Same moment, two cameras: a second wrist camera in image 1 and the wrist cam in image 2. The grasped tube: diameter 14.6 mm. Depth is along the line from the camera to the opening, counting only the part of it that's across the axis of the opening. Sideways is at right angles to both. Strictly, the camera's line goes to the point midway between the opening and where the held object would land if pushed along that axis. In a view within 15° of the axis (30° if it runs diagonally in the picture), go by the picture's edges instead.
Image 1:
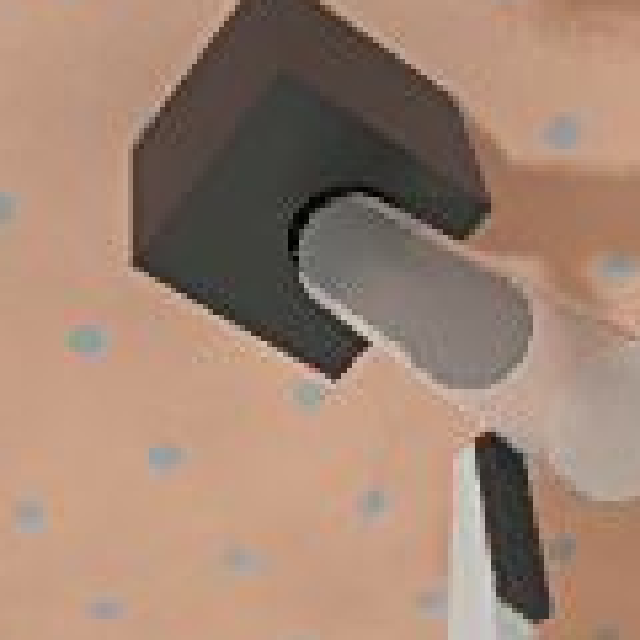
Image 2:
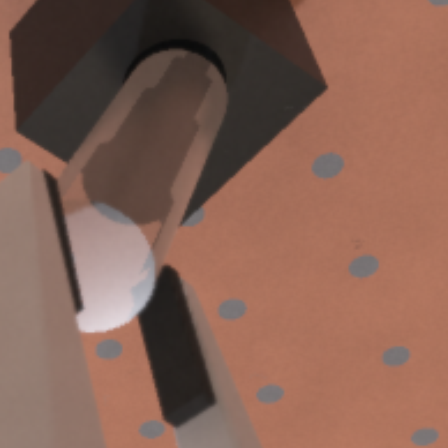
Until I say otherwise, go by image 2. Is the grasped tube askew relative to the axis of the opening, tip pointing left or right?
right
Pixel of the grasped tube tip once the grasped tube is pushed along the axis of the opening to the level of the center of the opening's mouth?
(173, 84)
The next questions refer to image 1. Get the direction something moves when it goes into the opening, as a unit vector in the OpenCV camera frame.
[-0.09, -0.62, 0.78]
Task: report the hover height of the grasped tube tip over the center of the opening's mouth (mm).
3.7
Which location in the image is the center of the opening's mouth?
(347, 237)
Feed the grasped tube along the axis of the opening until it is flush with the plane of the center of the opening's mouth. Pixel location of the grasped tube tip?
(347, 237)
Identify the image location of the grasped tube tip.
(350, 252)
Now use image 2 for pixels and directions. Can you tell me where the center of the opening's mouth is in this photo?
(173, 84)
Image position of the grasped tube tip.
(176, 97)
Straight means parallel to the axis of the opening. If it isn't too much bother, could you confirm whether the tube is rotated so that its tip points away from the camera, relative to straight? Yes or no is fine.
Yes
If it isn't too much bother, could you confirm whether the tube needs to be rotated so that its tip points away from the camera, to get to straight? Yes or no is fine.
No
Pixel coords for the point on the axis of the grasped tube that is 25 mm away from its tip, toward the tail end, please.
(148, 148)
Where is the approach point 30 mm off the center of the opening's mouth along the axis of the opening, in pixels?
(204, 203)
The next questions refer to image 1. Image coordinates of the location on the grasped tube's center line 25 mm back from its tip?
(432, 303)
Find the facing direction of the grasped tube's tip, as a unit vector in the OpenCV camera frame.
[-0.34, -0.33, 0.88]
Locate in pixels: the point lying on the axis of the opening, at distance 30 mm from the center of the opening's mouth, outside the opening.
(375, 378)
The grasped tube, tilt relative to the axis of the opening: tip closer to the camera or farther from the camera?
farther
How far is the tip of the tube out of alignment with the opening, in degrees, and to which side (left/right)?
18 degrees, left
